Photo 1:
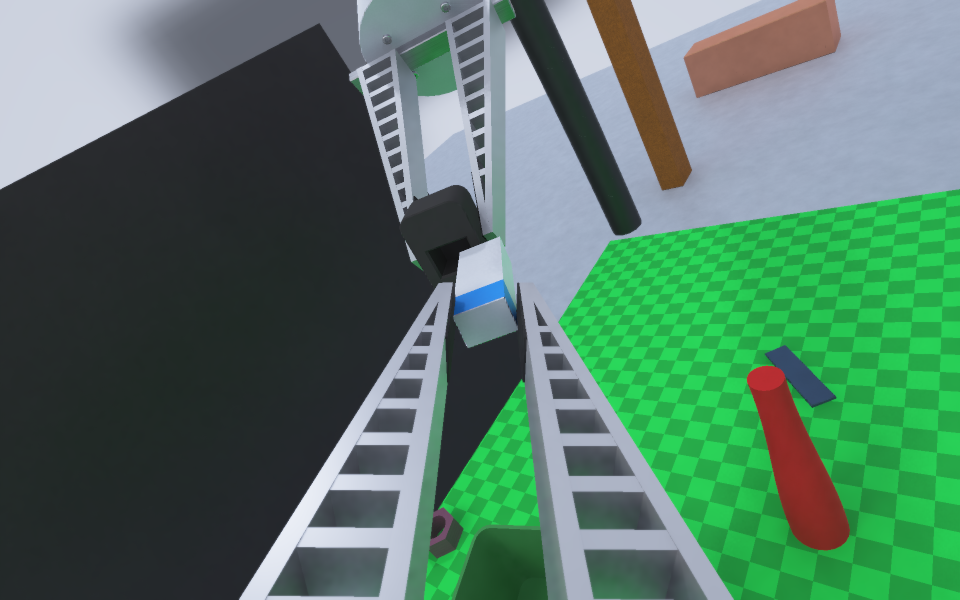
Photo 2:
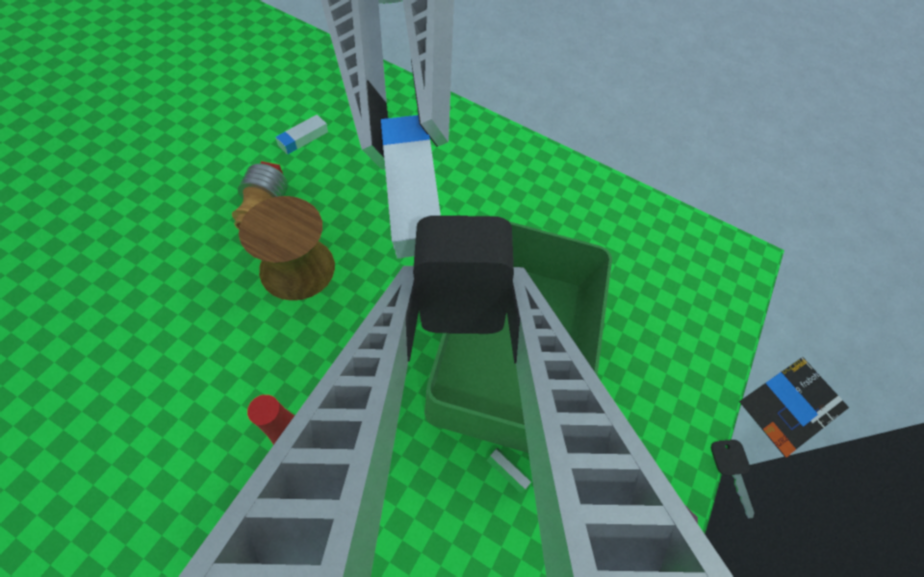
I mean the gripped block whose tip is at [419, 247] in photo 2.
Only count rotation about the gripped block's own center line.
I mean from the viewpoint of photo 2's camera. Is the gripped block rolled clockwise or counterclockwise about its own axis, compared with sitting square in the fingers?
Clockwise
